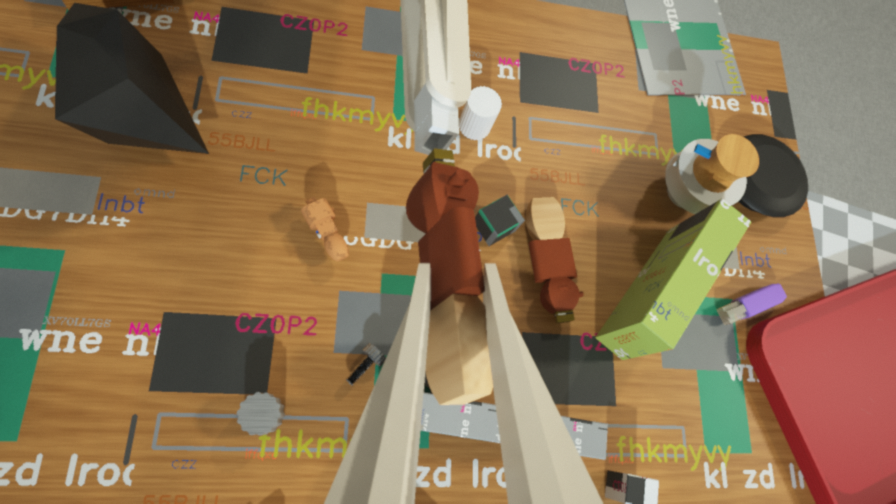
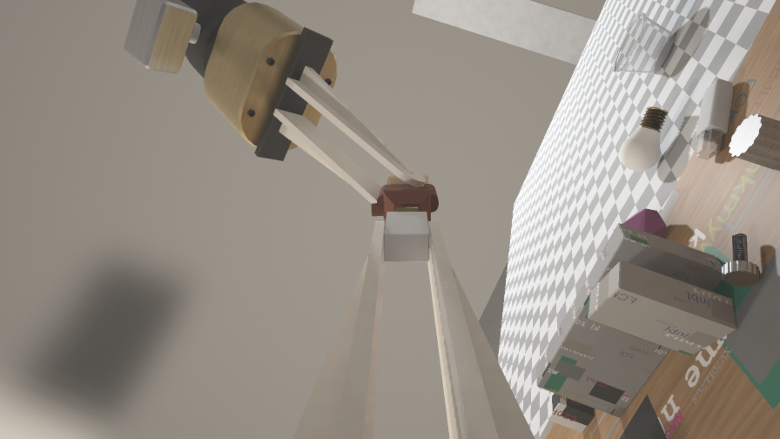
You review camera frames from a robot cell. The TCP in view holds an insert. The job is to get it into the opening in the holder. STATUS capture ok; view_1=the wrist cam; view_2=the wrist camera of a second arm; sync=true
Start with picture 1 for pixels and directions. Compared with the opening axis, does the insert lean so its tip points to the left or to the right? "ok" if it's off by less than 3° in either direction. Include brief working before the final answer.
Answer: Tip at [436, 157]
50 mm back along its center line: [452, 290]
If it were straight, that would be at [440, 288]
The difference has a component of 11.8 px to the right
At about 3.23 px/mm, that's 11.8 / 3.23 = 3.7 mm
Its back end leans asin(3.7 / 50) = 4° that way, so its tip points to the left
Final answer: left
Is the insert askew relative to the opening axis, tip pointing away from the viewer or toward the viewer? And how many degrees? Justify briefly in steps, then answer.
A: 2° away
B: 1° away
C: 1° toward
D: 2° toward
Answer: Tip at [436, 157]
50 mm back along its center line: [452, 290]
If it were straight, that would be at [440, 288]
The difference has a component of 2.7 px away from the viewer
At about 1.27 px/mm, that's 2.7 / 1.27 = 2.1 mm
Its back end leans asin(2.1 / 50) = 2° that way, so its tip points toward the viewer
Final answer: D
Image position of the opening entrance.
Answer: [436, 142]
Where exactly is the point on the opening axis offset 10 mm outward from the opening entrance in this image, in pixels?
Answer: [437, 165]
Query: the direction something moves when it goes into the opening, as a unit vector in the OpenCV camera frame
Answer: [-0.04, -0.89, 0.45]
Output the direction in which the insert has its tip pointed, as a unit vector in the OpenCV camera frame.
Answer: [-0.11, -0.91, 0.41]
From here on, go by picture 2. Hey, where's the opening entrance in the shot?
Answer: [406, 224]
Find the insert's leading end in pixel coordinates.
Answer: [407, 218]
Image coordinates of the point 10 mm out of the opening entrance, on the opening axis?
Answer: [406, 215]
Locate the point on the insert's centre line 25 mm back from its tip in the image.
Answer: [407, 205]
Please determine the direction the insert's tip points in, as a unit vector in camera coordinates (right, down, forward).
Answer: [-0.02, 0.25, -0.97]
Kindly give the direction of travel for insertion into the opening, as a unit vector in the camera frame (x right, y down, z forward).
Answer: [-0.02, 0.34, -0.94]
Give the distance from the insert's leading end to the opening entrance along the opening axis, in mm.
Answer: 6.3 mm
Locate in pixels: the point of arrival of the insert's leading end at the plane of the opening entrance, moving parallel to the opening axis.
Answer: [407, 224]
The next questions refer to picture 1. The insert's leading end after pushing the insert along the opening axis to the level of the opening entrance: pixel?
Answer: [436, 142]
